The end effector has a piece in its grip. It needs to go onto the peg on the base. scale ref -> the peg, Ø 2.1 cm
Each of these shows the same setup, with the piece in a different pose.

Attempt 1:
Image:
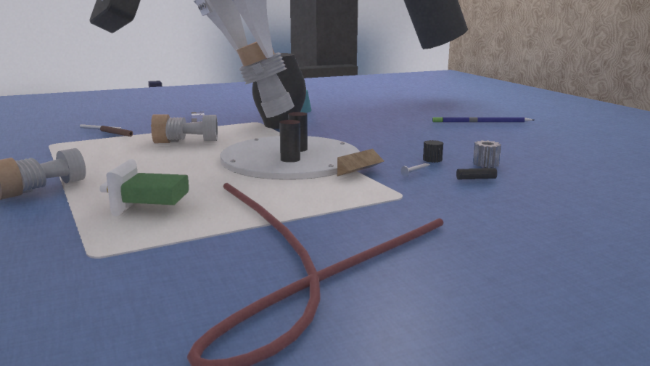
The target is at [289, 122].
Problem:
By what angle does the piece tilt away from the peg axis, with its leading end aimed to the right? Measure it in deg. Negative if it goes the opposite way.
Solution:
21
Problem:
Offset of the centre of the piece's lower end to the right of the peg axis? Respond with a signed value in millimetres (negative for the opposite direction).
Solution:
-9
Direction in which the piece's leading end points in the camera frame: [0.36, 0.89, 0.28]

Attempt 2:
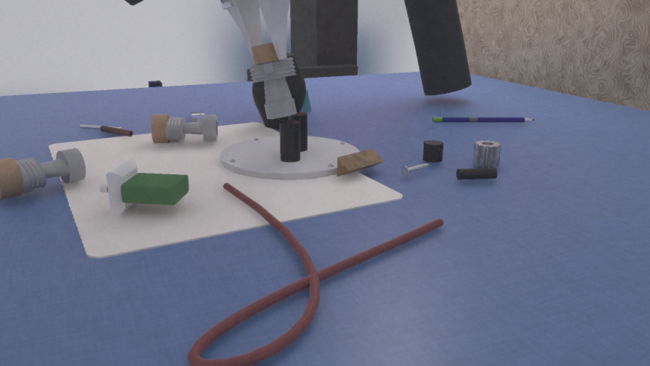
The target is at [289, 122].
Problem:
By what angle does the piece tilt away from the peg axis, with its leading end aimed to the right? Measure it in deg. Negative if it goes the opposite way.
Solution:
11
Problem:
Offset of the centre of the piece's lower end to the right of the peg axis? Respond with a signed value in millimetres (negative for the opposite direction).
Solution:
-8
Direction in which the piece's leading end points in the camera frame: [0.19, 0.96, 0.21]

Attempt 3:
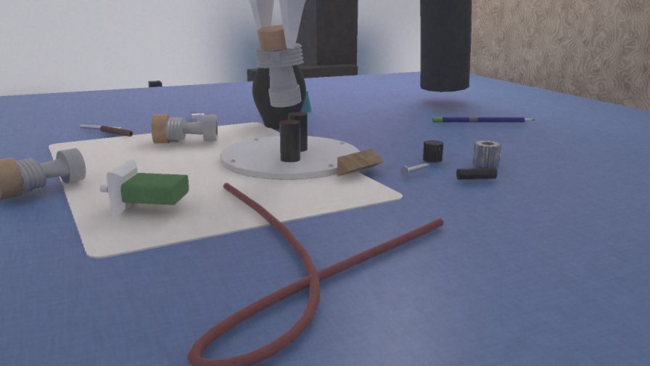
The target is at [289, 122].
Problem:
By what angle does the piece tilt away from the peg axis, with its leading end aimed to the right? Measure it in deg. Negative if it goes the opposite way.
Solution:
7
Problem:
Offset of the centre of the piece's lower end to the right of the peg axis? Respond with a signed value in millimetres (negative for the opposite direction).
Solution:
-3
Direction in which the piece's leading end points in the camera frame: [0.12, 0.91, 0.41]

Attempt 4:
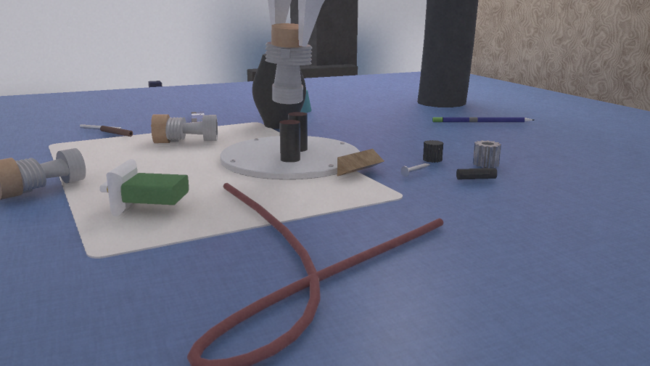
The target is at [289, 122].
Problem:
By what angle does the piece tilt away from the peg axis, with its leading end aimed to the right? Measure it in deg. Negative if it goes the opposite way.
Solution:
-2
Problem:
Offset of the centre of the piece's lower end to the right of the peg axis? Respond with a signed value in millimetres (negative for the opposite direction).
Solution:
-2
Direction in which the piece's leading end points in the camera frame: [-0.05, 0.91, 0.41]
